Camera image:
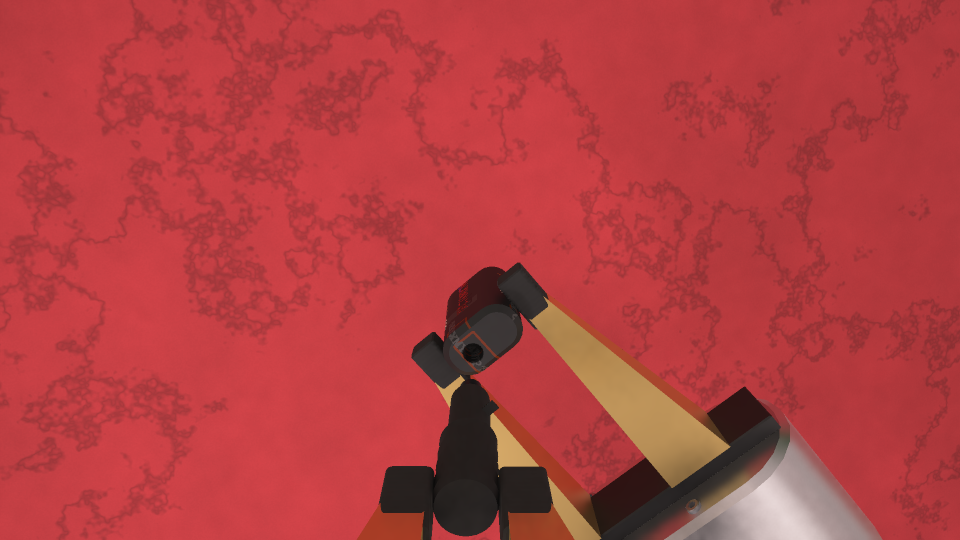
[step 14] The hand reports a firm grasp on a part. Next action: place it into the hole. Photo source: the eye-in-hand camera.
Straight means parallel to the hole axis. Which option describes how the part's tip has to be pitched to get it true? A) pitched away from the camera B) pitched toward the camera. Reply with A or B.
B

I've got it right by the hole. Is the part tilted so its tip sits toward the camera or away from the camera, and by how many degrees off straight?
Tip away from the camera, 2°

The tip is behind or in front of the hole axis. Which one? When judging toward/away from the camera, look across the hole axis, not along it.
in front

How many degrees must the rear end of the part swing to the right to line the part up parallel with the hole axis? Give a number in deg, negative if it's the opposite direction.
1

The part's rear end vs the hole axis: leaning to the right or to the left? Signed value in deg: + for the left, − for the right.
1
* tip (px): (470, 388)
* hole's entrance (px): (473, 353)
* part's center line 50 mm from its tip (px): (466, 492)
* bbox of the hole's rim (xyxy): [462, 343, 483, 362]
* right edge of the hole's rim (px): (483, 353)
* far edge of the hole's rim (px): (473, 362)
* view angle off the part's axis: 24°
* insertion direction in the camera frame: [-0.02, -0.27, 0.96]
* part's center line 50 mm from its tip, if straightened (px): (471, 501)
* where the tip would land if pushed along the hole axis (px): (470, 346)
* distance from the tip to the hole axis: 2.4 mm
